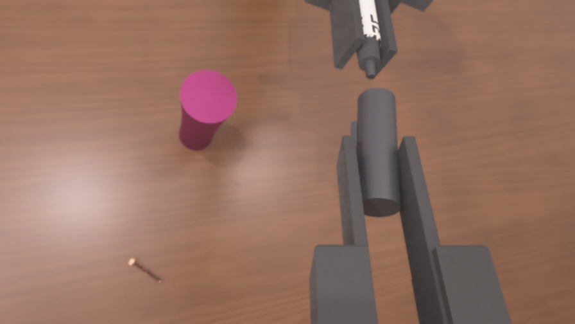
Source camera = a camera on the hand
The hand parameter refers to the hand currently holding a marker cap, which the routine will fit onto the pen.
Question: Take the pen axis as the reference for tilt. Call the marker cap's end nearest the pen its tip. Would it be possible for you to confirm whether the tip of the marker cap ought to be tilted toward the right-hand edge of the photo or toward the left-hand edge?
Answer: It ought to be tilted toward the left-hand edge.

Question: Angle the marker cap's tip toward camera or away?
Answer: toward

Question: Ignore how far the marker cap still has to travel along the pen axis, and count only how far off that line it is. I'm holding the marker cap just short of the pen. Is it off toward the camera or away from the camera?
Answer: It's off away from the camera.

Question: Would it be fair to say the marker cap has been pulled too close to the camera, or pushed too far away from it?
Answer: pushed

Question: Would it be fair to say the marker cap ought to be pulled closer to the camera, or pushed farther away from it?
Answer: pulled
